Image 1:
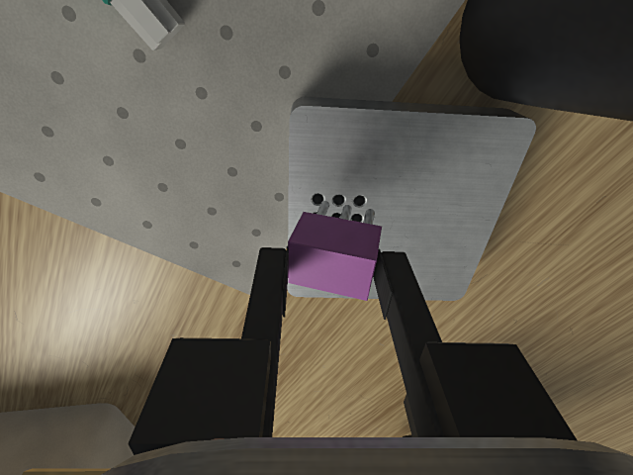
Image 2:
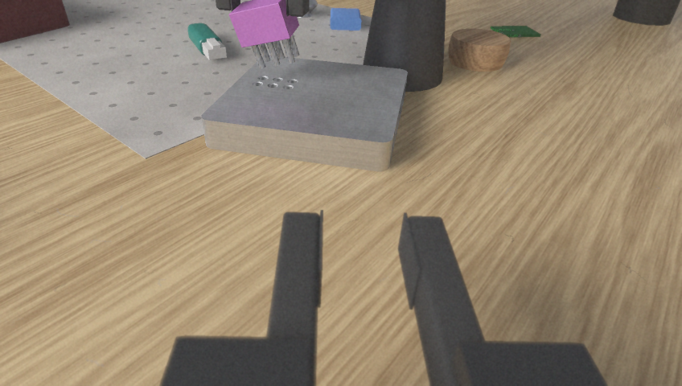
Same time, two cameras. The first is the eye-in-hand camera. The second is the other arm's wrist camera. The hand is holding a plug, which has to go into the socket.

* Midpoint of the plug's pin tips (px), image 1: (346, 217)
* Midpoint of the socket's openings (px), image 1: (337, 209)
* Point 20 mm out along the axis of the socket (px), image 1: (342, 239)
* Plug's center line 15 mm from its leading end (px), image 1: (338, 243)
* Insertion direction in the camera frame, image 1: [-0.02, -0.56, 0.83]
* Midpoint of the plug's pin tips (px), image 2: (279, 61)
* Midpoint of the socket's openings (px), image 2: (275, 82)
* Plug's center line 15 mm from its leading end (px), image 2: (269, 31)
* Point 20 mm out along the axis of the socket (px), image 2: (273, 42)
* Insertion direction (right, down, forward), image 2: [-0.03, 0.81, 0.59]
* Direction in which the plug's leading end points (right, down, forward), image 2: [0.25, 0.77, 0.59]
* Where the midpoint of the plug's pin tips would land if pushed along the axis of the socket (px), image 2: (280, 81)
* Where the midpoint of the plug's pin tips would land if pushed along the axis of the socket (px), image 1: (343, 204)
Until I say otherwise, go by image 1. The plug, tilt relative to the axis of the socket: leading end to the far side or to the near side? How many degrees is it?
1° to the near side
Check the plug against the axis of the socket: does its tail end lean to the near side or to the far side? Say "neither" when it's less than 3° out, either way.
neither
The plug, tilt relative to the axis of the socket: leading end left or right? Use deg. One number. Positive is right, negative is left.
+16
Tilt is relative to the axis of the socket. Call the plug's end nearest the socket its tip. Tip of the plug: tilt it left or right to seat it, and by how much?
Left by 16°
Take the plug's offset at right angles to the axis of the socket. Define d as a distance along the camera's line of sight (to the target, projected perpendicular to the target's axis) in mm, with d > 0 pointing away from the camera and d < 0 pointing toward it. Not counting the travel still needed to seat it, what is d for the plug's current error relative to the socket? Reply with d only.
-2.0
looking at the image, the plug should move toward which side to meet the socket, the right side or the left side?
the left side
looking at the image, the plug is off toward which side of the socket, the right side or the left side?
the right side
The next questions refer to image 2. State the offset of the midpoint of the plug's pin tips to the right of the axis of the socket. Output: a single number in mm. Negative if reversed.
+2.7
